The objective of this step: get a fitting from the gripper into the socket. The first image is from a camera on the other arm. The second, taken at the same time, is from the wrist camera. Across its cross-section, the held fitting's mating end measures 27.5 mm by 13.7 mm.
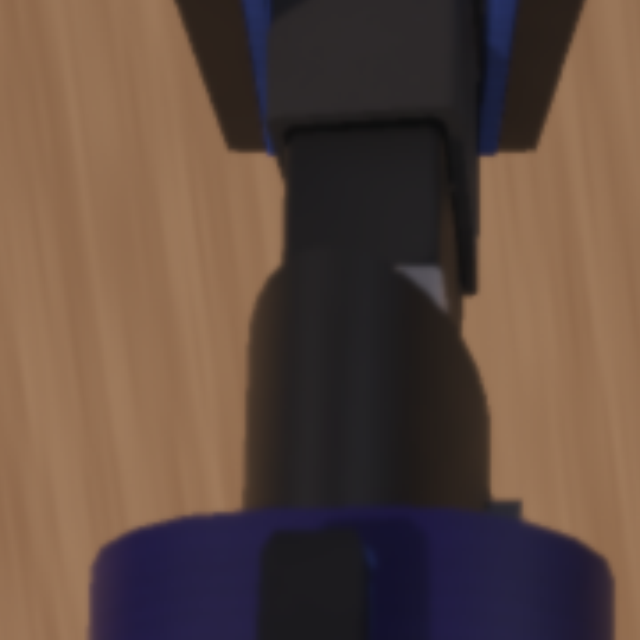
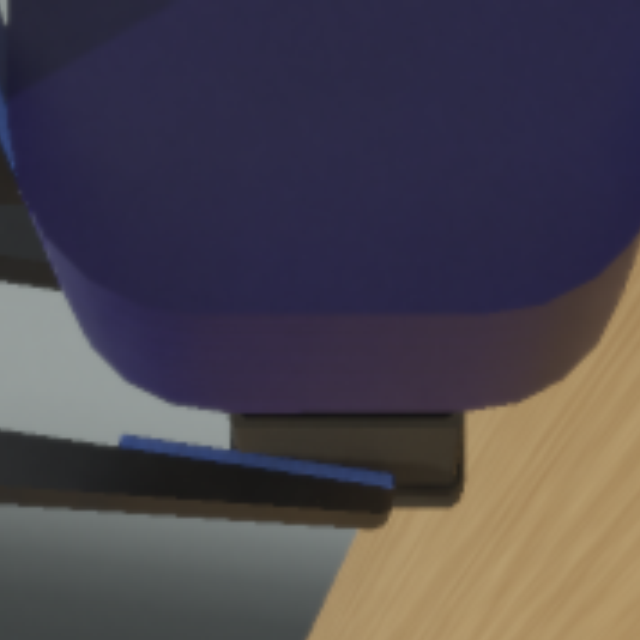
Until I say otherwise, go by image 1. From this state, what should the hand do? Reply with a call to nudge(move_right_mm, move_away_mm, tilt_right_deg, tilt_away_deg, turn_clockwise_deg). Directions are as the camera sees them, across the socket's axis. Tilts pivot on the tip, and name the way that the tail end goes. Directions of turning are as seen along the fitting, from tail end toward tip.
nudge(0.0, 0.0, 1, 0, 0)
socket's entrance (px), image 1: (382, 215)
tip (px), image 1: (382, 218)
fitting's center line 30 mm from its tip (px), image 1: (374, 526)
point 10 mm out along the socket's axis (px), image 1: (380, 317)
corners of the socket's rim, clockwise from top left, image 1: (279, 125), (445, 115), (467, 290), (330, 297)
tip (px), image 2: (346, 362)
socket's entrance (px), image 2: (347, 363)
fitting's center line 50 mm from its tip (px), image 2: (342, 143)
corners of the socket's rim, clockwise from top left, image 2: (237, 309), (455, 308), (456, 418), (238, 419)
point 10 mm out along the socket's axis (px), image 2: (346, 328)
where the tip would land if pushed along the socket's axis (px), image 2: (346, 363)
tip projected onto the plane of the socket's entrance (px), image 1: (382, 215)
